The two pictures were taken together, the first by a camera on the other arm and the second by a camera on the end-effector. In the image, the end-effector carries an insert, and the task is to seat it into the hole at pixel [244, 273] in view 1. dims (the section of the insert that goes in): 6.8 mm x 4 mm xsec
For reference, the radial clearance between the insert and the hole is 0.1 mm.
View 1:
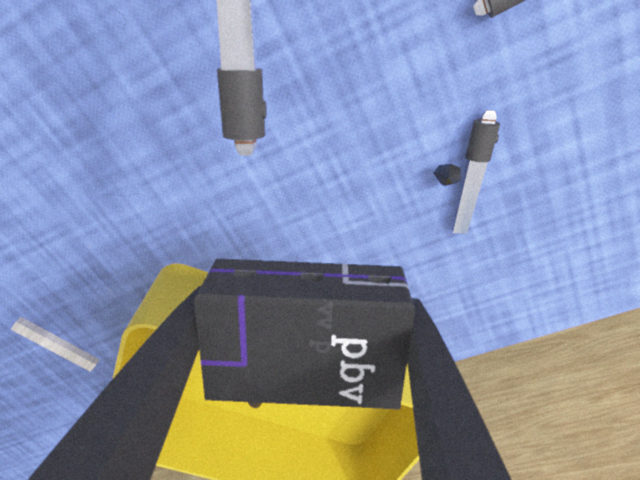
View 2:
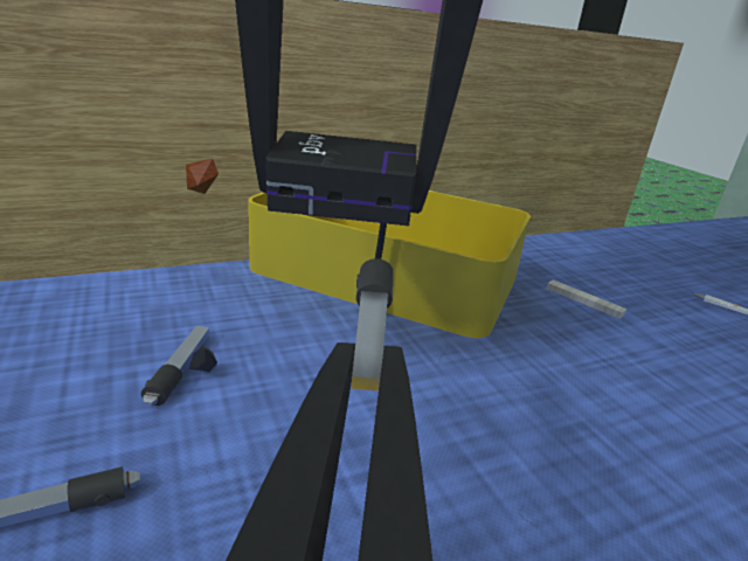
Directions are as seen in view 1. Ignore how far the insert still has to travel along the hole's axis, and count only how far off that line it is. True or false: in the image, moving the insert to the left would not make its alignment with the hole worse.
True
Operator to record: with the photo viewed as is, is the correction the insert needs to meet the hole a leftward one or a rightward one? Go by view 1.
Leftward
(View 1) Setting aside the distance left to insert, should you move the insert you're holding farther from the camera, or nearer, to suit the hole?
Nearer
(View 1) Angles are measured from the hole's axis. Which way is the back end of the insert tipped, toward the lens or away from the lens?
Toward the lens
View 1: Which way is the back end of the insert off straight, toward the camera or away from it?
Toward the camera, by 2°.
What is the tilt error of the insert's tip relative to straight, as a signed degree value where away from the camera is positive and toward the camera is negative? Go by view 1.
+2°
